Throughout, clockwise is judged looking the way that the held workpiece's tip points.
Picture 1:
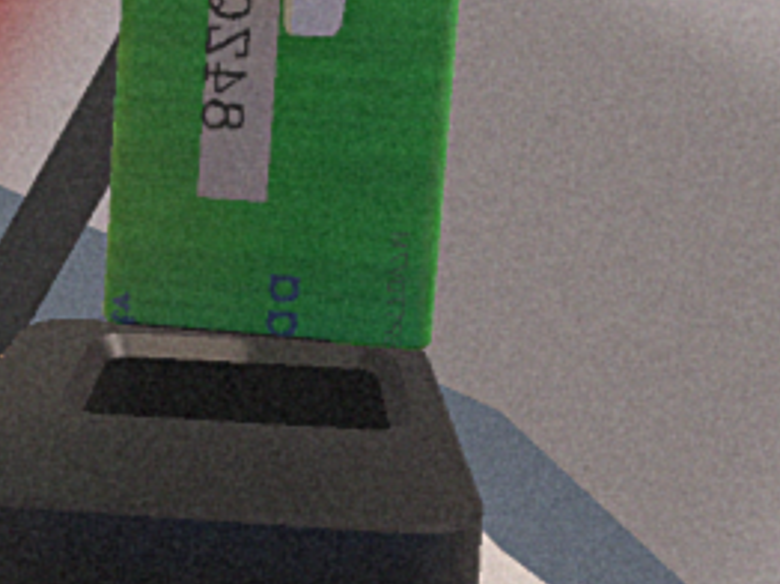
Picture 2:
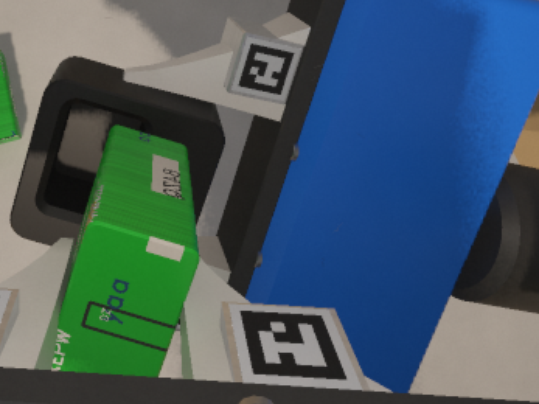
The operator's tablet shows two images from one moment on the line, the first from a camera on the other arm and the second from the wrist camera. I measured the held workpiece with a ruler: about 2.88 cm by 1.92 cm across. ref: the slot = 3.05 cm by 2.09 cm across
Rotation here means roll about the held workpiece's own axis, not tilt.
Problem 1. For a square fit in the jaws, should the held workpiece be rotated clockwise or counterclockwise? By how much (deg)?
14.1° counterclockwise
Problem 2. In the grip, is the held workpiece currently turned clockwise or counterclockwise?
clockwise
